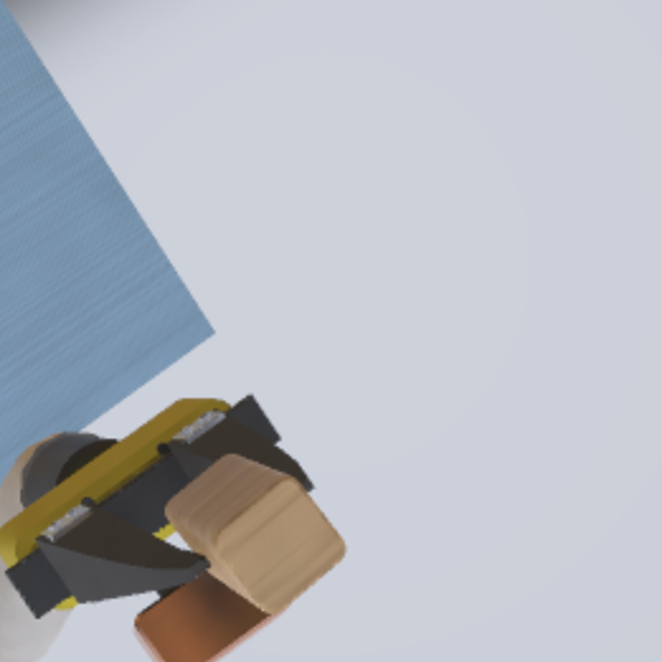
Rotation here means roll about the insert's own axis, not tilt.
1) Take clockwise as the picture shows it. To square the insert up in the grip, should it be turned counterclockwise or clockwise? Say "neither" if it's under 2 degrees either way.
clockwise
